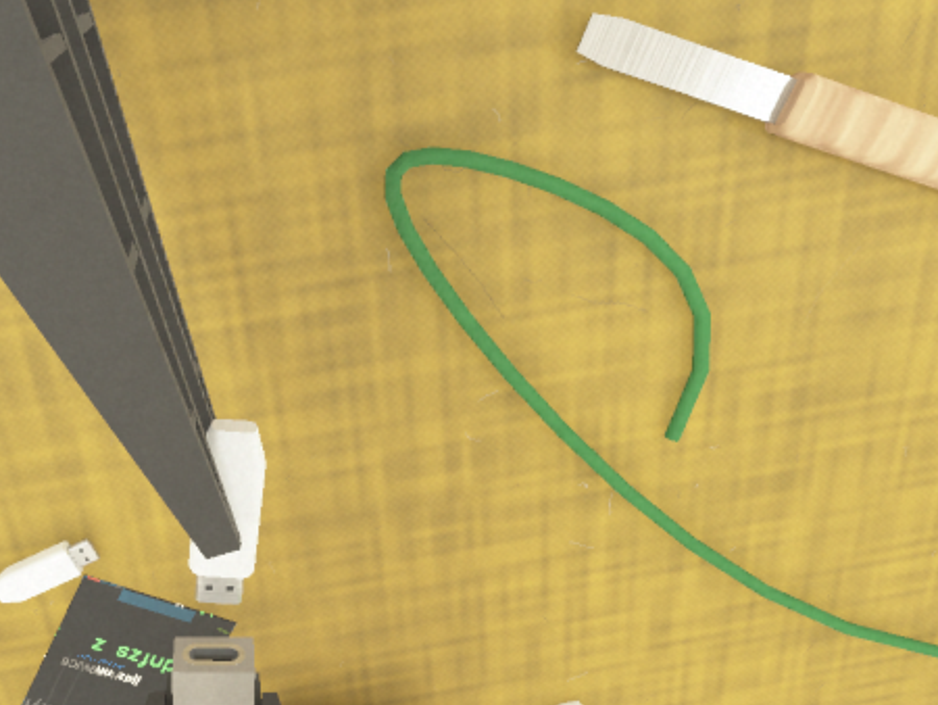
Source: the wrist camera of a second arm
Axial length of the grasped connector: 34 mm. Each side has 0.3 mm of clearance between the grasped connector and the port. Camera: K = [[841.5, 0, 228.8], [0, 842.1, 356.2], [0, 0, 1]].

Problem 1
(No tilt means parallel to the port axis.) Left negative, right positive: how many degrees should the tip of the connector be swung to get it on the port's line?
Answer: 3.9°
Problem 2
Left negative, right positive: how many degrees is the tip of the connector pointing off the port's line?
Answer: -3.9°
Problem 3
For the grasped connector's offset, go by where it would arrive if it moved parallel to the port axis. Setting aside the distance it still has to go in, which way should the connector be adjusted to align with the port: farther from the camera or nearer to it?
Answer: Nearer
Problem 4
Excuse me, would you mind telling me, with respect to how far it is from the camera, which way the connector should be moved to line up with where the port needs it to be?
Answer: Nearer the camera
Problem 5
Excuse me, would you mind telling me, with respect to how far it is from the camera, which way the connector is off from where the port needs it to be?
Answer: Too far from the camera
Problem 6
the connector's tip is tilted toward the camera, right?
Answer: yes
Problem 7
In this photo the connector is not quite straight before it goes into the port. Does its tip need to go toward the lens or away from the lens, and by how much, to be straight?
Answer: Away from the lens, 4.4°
